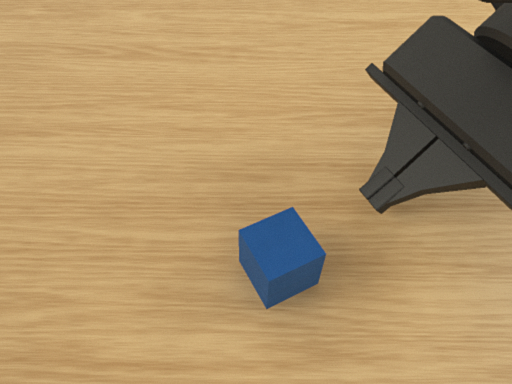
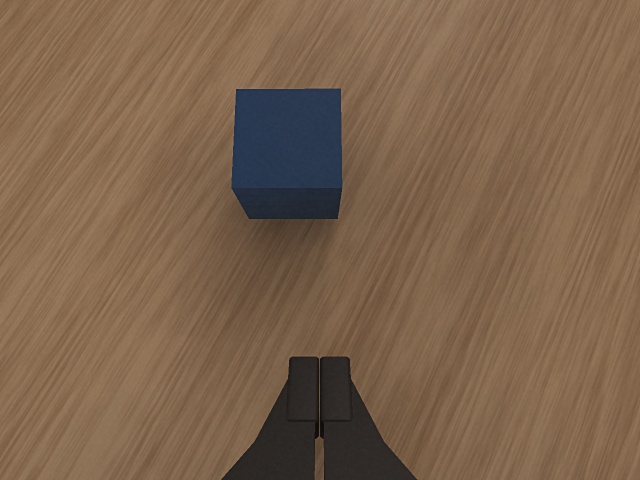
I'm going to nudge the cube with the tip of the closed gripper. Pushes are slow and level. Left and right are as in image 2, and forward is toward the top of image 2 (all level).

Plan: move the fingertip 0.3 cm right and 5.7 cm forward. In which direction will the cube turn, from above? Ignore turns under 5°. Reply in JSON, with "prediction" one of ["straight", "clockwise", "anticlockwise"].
{"prediction": "anticlockwise"}

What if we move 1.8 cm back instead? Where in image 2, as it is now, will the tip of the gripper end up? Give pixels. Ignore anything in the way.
(319, 431)
